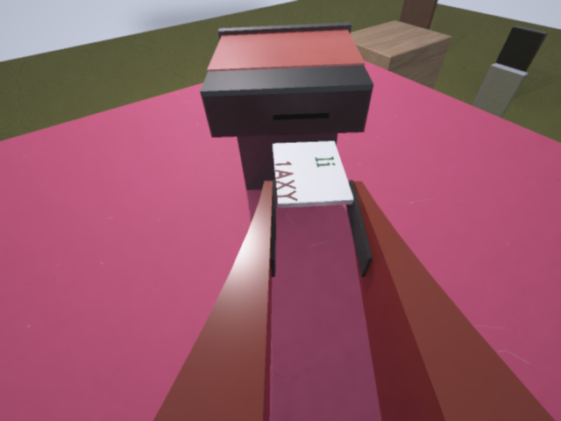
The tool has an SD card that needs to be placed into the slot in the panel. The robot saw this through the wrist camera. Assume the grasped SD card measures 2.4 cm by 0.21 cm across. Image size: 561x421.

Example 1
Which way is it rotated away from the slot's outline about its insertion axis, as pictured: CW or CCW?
CW

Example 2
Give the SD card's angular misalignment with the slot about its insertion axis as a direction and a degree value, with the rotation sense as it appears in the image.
clockwise 2 deg

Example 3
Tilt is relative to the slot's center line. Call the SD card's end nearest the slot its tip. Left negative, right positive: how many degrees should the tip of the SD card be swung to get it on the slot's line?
4°

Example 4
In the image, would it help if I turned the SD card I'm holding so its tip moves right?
Yes

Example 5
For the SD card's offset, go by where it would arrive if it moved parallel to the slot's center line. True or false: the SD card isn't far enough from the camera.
False

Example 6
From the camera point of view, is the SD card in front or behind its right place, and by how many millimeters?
Behind, 1.5 mm

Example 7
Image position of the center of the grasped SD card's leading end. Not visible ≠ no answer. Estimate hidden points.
[303, 144]

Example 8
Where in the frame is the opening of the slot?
[301, 116]

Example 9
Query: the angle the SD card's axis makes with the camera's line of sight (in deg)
36 degrees

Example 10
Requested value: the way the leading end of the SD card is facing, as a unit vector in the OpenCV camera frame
[-0.07, -0.75, 0.66]

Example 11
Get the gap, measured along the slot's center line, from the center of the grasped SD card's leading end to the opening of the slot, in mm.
18.5 mm

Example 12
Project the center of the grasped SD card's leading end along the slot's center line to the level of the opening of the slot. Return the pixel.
[301, 119]
